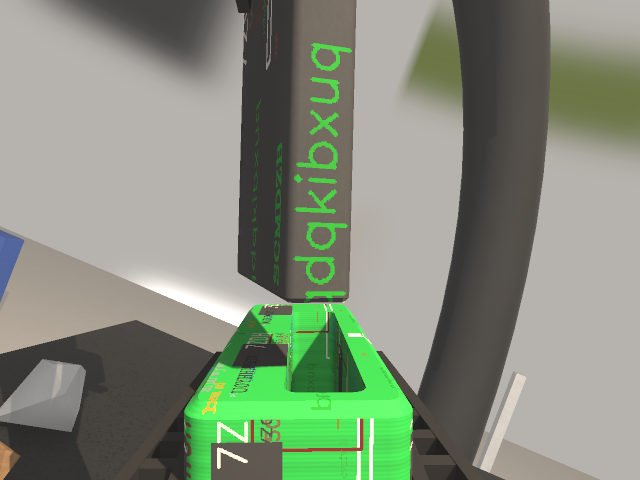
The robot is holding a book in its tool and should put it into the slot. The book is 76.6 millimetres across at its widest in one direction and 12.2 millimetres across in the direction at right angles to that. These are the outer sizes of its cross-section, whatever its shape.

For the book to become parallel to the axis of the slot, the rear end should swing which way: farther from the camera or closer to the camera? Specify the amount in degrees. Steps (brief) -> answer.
If it were straight, the book would be seen about 84° from end-on
It's seen about 85° from end-on
Its rear end leans 85 - 84 = 1° farther from the camera, so its leading end points closer to the camera
Answer: 1° closer

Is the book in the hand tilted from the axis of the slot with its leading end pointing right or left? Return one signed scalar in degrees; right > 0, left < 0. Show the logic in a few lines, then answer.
Leading end at [276, 283]
50 mm back along its center line: [281, 89]
If it were straight, that would be at [277, 88]
The difference has a component of 4.4 px right
At about 3.91 px/mm, that's 4.4 / 3.91 = 1.1 mm
Its rear end leans asin(1.1 / 50) = 1° that way, so its leading end points left
Answer: -1

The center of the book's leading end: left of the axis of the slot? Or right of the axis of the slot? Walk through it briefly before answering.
Leading end at [276, 283], slot at [317, 338]
Gap along the axis ≈ 14.0 mm
Pushed straight in, it lands at [276, 338]
Its miss has a component of 40.6 px left
Scale that way ≈ 3.89 px/mm
Offset = 40.6 / 3.89 = 10.4 mm
Answer: Left

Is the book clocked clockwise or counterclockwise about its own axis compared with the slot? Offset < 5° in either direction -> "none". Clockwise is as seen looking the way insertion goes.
Counterclockwise
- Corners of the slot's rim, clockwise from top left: [291, 311], [333, 311], [368, 392], [283, 392]
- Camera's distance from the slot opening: 11.9 cm
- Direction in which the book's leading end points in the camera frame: [-0.03, 1.00, -0.01]
